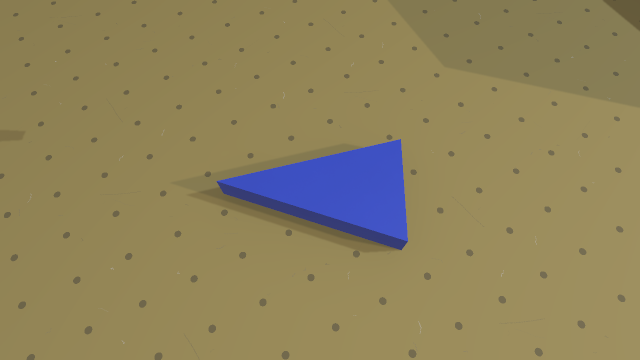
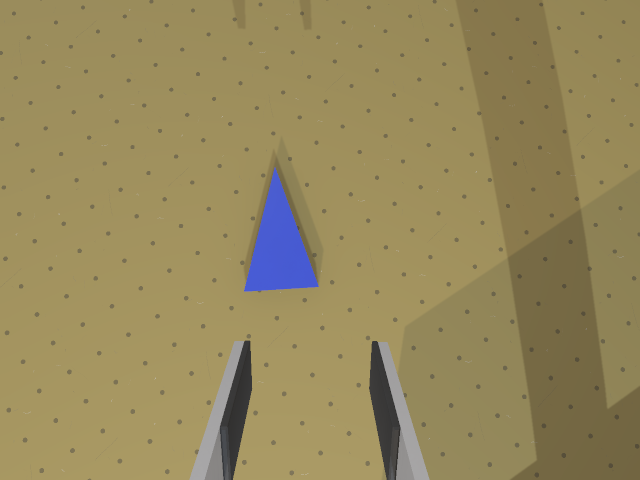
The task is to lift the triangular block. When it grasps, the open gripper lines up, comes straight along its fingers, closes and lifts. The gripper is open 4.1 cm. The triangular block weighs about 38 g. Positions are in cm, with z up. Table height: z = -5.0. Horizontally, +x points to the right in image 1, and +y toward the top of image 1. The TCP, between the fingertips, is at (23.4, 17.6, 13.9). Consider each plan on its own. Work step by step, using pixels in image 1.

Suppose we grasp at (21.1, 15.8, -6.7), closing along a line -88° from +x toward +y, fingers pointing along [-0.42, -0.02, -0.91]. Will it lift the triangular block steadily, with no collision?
Open fingertips: (399, 175) and (409, 241)
Their height above the table: -1.7 cm
Way in: a finger hits the table at (436, 159).
Answer: No.

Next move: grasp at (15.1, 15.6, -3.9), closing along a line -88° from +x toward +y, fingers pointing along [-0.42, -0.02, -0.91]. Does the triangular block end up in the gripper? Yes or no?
Open fingertips: (298, 156) and (300, 229)
Their height above the table: 1.1 cm
Way in: clear.
The fingers overlap it by 1.0 cm from their tips.
Width at the pads: 3.1 cm
Once gripped, the pads press on it about 20° from head-on.
Weight: about 38 g
Center of mass: (340, 191)
The pads can hold that.
Answer: Yes

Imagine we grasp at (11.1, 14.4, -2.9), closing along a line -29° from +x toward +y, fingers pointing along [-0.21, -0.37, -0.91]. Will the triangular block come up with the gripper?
Open fingertips: (178, 186) and (248, 225)
Their height above the table: 2.1 cm
Way in: clear.
Between the pads: nothing. They close 0.4 cm to the side of it.
Answer: No

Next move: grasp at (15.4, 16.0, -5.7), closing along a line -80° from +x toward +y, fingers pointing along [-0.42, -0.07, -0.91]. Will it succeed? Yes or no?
Open fingertips: (300, 166) and (311, 232)
Their height above the table: -0.7 cm
Way in: a finger hits the triangular block at (353, 212).
Answer: No

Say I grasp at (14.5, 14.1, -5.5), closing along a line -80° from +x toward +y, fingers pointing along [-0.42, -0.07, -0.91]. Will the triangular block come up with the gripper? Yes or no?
Open fingertips: (282, 194) and (292, 266)
Their height above the table: -0.5 cm
Way in: a finger hits the triangular block at (317, 169).
Answer: No
